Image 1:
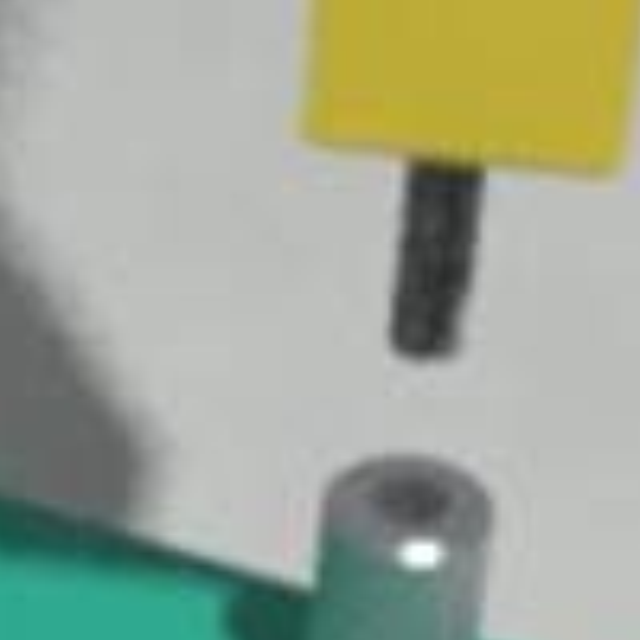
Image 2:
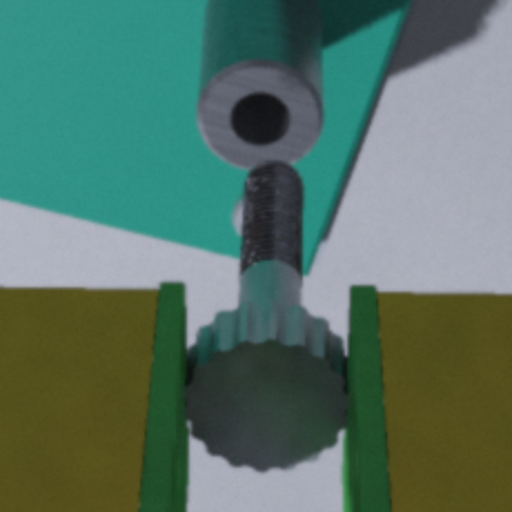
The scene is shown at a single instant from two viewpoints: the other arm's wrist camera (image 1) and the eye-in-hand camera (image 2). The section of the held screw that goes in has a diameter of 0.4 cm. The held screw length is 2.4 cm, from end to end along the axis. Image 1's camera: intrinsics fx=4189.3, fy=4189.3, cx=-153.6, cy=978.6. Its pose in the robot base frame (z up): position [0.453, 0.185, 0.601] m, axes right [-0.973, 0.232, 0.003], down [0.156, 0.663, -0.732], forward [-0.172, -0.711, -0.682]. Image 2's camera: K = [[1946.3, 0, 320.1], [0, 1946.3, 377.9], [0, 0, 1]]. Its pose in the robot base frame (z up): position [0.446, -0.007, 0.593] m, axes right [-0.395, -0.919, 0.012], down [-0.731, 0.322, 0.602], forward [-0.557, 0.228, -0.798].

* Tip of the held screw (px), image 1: (426, 344)
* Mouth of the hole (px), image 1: (409, 500)
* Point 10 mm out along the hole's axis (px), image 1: (428, 337)
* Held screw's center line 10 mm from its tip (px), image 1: (445, 172)
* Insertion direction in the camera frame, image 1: [0.00, 0.73, 0.68]
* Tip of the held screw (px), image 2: (274, 184)
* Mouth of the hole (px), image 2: (260, 119)
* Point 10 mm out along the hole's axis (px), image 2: (258, 194)
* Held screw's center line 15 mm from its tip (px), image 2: (269, 313)
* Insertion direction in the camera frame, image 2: [-0.01, -0.60, 0.80]
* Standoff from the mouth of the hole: 8.9 mm
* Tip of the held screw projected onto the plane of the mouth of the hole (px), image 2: (274, 118)
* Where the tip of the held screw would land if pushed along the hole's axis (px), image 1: (409, 488)
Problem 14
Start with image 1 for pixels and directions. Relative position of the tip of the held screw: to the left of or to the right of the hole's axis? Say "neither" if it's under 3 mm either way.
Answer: neither
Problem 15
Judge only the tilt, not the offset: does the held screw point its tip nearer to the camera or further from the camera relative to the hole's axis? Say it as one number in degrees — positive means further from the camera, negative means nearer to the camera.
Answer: 1
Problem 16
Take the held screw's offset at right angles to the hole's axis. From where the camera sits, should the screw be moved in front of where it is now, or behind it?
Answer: in front
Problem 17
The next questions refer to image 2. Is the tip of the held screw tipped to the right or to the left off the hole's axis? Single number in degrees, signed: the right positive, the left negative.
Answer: 1
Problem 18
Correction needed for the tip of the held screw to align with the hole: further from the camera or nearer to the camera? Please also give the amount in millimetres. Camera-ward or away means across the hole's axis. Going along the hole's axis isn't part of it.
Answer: Further, 0.1 mm
